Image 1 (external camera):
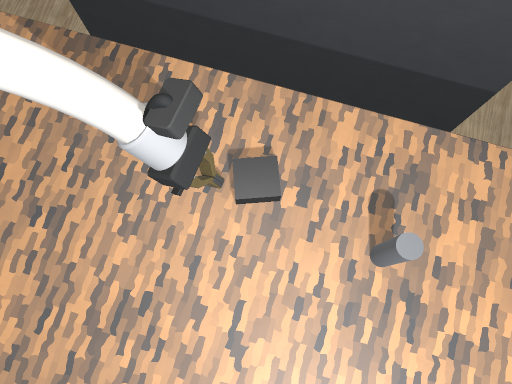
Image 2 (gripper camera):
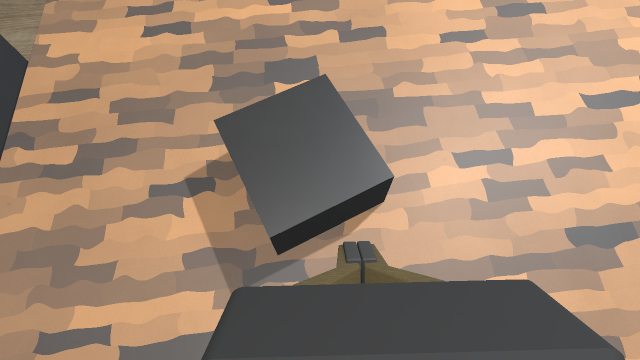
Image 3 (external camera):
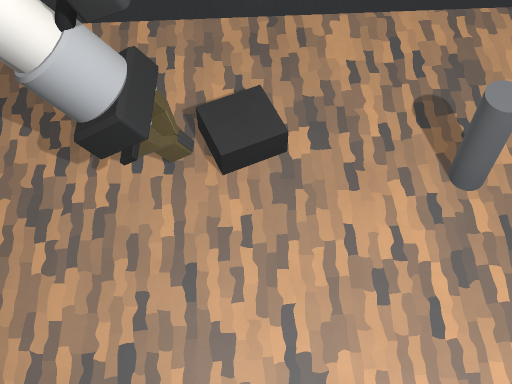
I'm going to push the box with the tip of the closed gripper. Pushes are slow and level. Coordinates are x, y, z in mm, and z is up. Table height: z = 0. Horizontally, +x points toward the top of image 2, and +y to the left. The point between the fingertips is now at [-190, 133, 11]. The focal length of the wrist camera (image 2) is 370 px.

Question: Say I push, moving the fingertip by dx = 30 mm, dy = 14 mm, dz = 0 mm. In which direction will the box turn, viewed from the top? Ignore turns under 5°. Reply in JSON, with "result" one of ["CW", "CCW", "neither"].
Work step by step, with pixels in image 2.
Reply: The push goes from [356, 271] to [321, 202].
In image 2, it goes mostly up.
The center of mass is at [302, 162].
The push's line passes through the center of mass.
Pushing up, through the center of mass, slides it with almost no turn.
Answer: {"result": "neither"}

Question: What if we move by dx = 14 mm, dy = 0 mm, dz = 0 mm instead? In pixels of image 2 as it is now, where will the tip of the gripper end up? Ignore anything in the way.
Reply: [355, 238]

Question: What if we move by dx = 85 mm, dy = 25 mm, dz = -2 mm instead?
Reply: [301, 104]

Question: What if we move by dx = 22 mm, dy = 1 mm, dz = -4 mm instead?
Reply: [351, 223]

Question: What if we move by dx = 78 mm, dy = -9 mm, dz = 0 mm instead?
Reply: [368, 112]

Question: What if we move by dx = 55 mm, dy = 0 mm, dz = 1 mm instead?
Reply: [351, 152]
